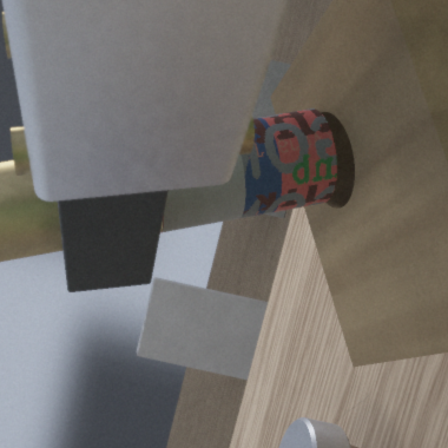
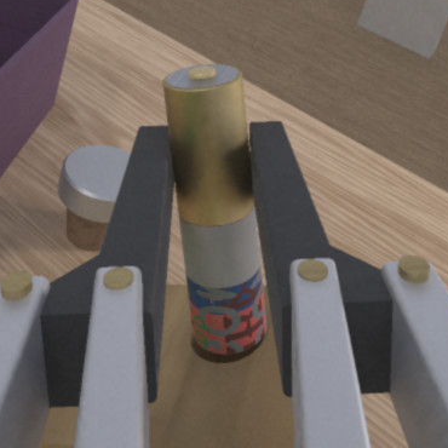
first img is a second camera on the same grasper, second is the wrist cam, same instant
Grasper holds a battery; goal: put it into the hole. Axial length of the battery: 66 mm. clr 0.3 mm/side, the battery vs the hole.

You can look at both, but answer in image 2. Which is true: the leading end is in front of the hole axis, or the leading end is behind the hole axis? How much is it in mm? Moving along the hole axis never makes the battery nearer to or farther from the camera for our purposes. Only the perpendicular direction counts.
In front, 1.3 mm
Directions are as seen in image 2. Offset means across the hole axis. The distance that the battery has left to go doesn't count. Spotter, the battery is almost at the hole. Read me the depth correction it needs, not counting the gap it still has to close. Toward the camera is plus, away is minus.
-1.3 mm
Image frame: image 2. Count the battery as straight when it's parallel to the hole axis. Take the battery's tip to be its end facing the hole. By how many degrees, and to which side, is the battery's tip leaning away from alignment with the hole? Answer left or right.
4 degrees, left
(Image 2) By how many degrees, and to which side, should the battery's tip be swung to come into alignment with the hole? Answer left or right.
4 degrees, right
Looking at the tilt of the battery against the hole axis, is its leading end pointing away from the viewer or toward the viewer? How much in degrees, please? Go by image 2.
Toward, 1 deg
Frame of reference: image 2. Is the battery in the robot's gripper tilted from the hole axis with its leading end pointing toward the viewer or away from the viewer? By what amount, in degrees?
Toward, 1 deg
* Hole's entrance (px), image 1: [329, 160]
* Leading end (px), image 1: [317, 156]
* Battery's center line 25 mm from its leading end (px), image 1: [192, 178]
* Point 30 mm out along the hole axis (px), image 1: [182, 193]
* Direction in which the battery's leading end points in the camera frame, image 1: [0.98, -0.18, 0.05]
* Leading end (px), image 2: [229, 327]
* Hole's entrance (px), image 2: [227, 333]
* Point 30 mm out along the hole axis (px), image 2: [208, 225]
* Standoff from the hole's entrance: 2.5 mm
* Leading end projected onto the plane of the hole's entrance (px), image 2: [231, 336]
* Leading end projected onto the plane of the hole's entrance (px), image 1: [330, 153]
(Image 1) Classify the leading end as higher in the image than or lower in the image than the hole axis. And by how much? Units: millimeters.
Higher, 1.4 mm
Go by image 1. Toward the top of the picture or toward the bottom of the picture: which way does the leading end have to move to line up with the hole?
Down
